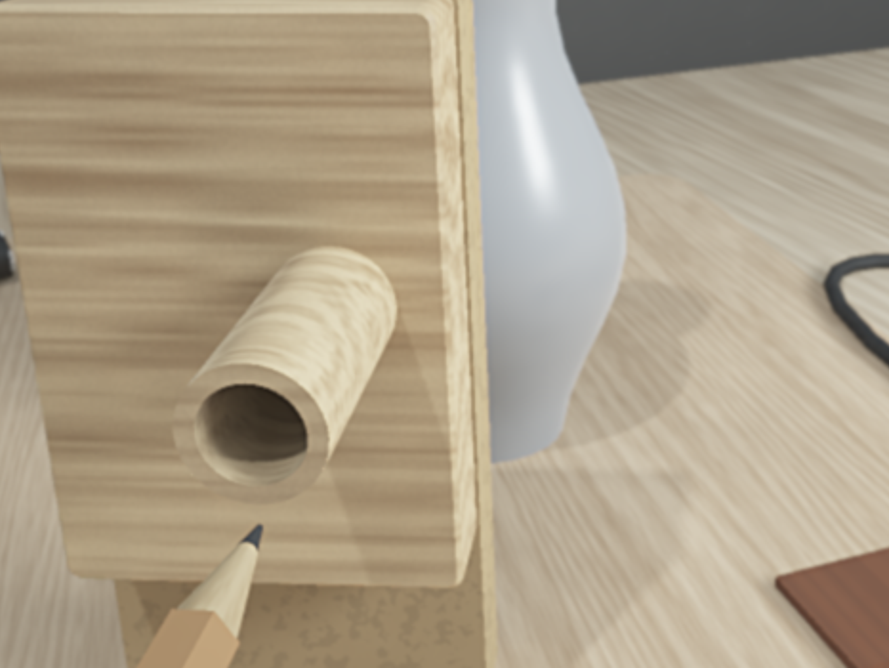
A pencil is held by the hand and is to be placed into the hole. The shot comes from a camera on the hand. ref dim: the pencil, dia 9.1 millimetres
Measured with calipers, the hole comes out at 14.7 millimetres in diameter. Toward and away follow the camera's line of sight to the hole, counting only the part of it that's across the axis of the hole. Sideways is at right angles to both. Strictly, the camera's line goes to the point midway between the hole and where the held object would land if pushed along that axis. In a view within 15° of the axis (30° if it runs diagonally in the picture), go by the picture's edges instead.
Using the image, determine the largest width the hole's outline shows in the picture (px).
117 px

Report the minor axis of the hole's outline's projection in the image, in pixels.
99 px

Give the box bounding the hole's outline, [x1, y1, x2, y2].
[194, 383, 308, 485]

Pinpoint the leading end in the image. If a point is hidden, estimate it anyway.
(259, 526)

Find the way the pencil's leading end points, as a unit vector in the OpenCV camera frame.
[0.06, -0.33, 0.94]

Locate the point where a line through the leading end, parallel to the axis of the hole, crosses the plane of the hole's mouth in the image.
(282, 486)

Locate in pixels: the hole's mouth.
(251, 435)

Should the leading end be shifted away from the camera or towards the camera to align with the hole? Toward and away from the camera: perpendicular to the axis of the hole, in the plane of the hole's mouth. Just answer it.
towards

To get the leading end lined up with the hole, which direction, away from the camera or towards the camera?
towards

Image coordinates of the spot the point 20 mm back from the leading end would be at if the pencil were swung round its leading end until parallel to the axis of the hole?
(202, 631)

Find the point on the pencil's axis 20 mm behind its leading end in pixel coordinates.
(202, 632)

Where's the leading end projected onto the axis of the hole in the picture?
(226, 473)
